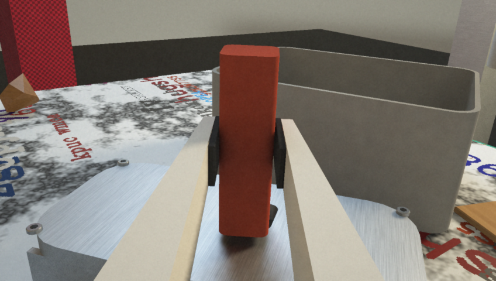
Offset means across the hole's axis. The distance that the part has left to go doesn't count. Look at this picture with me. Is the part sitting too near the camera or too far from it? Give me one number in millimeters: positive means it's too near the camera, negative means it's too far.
+10.3 mm
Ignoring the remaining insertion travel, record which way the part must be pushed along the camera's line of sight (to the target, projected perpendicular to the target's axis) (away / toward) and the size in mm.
Away, 10.3 mm
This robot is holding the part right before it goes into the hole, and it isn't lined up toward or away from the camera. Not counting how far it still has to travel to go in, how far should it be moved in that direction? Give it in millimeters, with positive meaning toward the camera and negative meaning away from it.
-10.3 mm
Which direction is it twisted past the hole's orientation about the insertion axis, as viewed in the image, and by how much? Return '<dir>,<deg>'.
counterclockwise,13
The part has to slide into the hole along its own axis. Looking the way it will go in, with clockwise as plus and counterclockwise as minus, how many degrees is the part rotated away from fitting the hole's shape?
-13°
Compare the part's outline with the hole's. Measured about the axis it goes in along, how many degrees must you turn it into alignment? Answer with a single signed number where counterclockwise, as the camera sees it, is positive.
-13 degrees
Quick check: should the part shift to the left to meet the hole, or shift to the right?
It should shift to the right.
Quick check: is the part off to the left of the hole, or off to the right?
It's off to the left.
